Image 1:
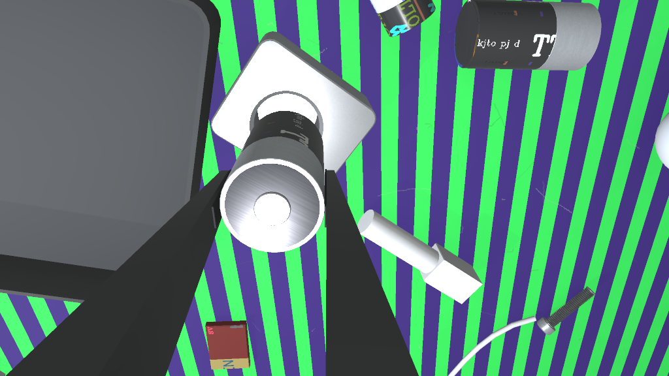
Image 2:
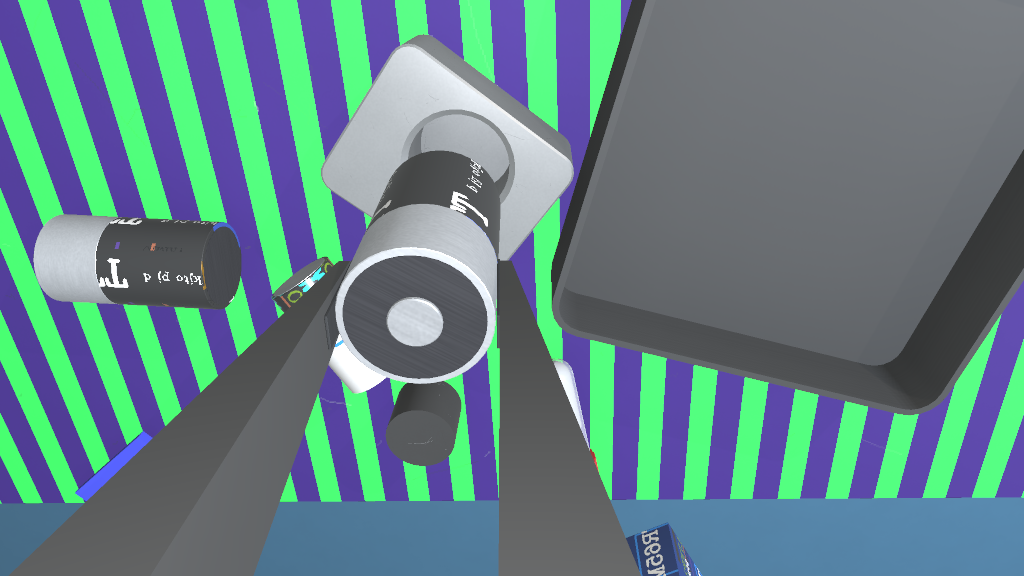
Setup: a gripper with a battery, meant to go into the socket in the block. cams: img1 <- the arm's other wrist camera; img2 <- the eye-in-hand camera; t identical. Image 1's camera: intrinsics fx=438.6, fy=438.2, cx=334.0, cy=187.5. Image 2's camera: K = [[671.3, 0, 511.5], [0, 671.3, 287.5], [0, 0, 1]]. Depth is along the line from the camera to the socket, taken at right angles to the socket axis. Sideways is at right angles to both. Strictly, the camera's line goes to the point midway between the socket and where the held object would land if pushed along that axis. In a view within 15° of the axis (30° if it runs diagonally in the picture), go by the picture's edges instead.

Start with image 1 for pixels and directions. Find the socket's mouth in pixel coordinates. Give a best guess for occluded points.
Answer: (286, 127)

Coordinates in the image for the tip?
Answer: (286, 147)

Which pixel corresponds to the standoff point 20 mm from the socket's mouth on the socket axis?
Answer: (285, 141)

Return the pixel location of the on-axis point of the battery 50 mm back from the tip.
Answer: (275, 193)

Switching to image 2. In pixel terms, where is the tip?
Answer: (442, 206)

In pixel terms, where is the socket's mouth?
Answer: (457, 167)

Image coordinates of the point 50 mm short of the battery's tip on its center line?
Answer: (421, 293)

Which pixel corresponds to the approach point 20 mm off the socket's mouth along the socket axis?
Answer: (449, 186)

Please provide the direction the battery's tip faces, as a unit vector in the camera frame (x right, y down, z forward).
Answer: [0.00, -0.49, 0.87]

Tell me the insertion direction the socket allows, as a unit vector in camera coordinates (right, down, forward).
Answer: [0.05, -0.44, 0.90]

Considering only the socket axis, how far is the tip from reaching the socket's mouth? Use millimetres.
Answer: 32.8 mm

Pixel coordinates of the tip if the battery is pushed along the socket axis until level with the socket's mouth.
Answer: (456, 173)

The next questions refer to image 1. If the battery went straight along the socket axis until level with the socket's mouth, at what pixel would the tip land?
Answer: (287, 123)

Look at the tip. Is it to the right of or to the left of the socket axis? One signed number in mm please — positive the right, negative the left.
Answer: 0.3

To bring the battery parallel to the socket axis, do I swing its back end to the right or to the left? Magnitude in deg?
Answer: right, 2.8 degrees

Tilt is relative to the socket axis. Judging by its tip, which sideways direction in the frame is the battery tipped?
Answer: Right

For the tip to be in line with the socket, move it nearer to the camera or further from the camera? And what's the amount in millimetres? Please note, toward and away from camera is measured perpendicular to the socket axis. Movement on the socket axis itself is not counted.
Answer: further, 1.9 mm

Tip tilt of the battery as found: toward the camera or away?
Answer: As found, the tip is tilted 2.8° away from the camera.
